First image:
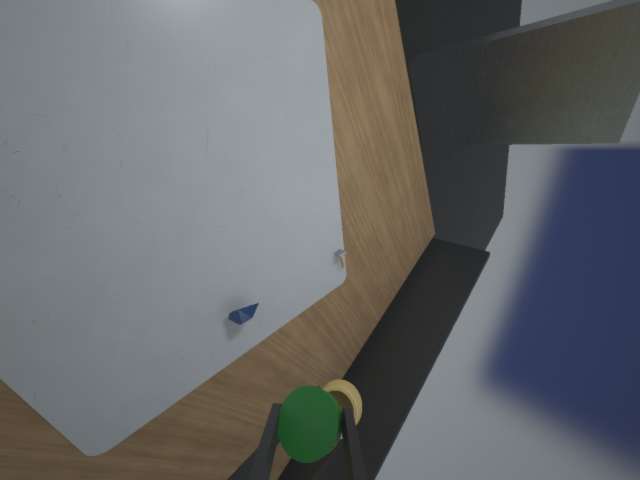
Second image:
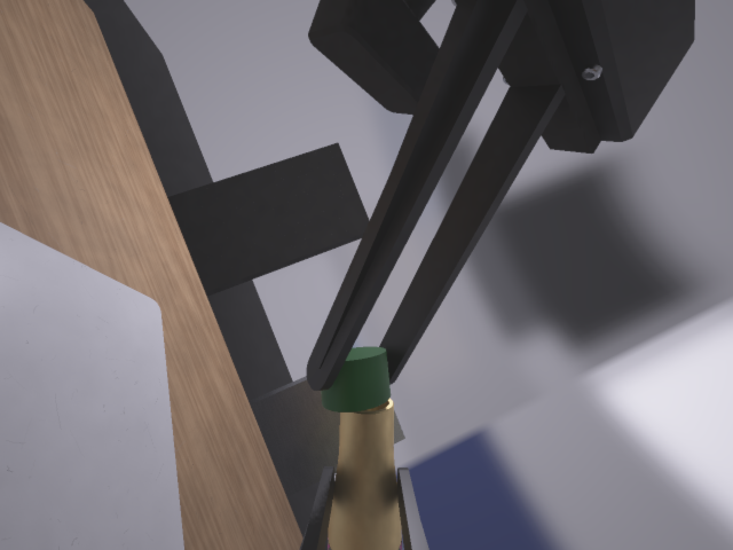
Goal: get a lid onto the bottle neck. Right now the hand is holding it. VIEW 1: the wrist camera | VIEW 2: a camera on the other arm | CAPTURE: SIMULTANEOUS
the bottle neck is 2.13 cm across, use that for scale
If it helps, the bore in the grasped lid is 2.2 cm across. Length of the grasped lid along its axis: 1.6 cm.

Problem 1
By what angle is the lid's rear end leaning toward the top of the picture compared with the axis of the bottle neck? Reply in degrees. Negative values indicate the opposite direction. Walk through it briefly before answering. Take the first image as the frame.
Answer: Leading end at (315, 420)
10 mm back along its center line: (310, 421)
If it were straight, that would be at (312, 423)
The difference has a component of 2.8 px toward the top of the picture
At about 2.91 px/mm, that's 2.8 / 2.91 = 1.0 mm
Its rear end leans asin(1.0 / 10) = 6° that way, so its leading end points toward the bottom of the picture
=> 6

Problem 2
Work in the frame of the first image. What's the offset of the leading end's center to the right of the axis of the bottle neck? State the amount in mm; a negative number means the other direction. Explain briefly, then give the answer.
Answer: Leading end at (315, 420), bottle neck at (335, 411)
Gap along the axis ≈ 4.2 mm
Pushed straight on, it lands at (316, 419)
Its miss has a component of 18.4 px left
Scale that way ≈ 2.1 px/mm
Offset = 18.4 / 2.1 = 8.8 mm
=> -8.8

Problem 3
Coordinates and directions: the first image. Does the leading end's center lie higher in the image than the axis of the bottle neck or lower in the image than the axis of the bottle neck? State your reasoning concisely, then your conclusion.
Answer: Leading end at (315, 420), bottle neck at (335, 411)
Gap along the axis ≈ 4.2 mm
Pushed straight on, it lands at (316, 419)
Its miss has a component of 8.4 px toward the bottom of the picture
Scale that way ≈ 2.57 px/mm
Offset = 8.4 / 2.57 = 3.3 mm
=> lower
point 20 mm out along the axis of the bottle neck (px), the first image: (332, 416)
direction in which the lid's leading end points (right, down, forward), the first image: [0.18, 0.57, 0.80]
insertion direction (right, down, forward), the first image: [0.10, 0.50, 0.86]
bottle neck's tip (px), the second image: (367, 402)
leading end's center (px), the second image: (356, 398)
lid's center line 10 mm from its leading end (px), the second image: (354, 371)
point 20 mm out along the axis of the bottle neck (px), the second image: (368, 350)
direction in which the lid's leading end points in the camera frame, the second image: [0.10, 0.99, -0.08]
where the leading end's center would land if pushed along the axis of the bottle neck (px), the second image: (356, 410)
